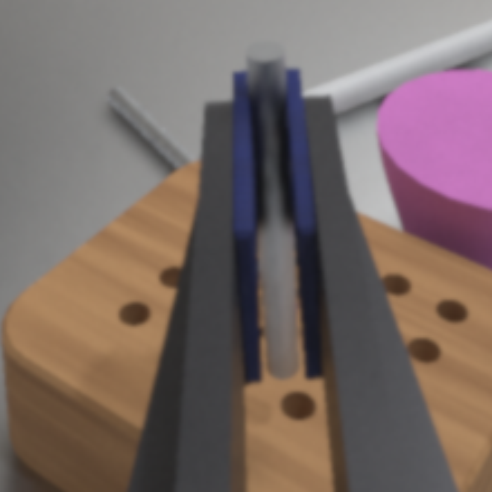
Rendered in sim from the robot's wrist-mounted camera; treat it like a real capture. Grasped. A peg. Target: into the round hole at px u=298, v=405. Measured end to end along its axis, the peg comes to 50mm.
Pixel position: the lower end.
(283, 366)
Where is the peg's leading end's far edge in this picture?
(284, 353)
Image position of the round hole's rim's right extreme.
(316, 407)
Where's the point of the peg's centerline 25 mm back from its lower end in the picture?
(274, 221)
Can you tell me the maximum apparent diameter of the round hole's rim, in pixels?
36
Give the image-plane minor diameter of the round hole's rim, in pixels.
29
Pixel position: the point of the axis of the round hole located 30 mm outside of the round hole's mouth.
(310, 239)
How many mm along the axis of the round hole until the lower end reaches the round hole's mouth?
10.2 mm
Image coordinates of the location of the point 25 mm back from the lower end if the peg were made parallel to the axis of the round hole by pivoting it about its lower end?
(292, 220)
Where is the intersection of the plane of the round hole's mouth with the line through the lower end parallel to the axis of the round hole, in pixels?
(279, 419)
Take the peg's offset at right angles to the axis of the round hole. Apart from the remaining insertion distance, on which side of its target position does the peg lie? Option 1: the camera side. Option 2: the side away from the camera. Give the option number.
1
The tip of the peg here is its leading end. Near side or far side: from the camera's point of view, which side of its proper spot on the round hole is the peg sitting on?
Near side
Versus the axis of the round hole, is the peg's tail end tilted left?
Yes
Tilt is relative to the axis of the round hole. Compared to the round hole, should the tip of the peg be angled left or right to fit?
Left.
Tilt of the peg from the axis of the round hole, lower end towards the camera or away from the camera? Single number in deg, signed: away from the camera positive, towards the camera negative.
1
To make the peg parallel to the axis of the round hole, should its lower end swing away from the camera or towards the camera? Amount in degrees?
1° towards
